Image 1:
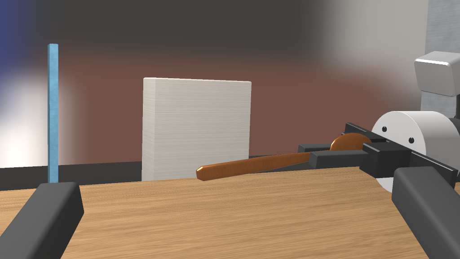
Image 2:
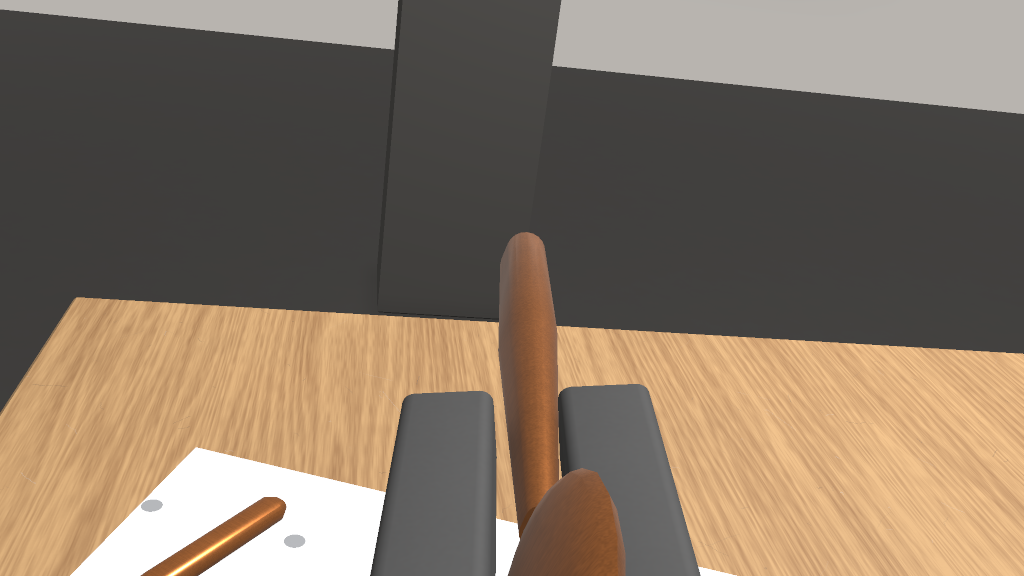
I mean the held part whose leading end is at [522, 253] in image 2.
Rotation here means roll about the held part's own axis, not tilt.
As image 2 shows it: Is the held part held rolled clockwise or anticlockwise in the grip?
Clockwise

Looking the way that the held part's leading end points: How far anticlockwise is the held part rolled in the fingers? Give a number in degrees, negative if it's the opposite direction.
-24.6
